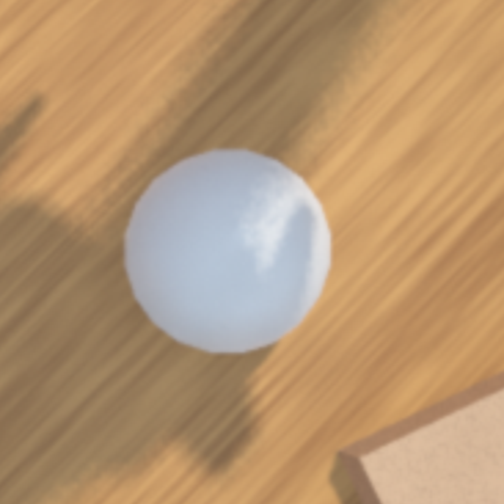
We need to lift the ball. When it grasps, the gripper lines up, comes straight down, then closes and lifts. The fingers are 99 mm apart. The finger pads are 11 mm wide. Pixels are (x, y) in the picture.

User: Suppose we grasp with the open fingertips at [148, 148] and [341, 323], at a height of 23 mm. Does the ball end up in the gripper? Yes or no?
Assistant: Yes
